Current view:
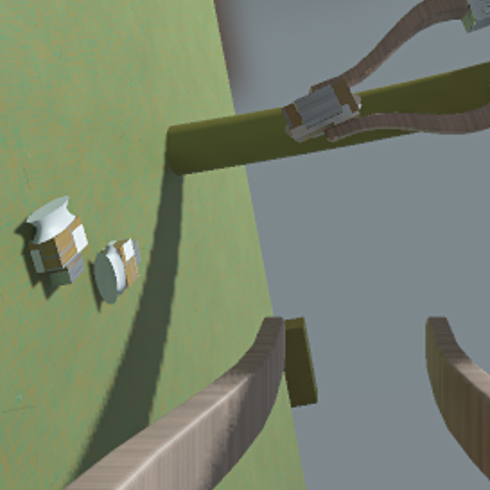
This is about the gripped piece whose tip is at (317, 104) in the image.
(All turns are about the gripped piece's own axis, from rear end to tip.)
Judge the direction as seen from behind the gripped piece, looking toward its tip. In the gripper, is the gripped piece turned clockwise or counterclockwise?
Clockwise

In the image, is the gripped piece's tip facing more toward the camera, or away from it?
Toward

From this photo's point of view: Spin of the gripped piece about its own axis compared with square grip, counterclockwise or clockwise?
Counterclockwise
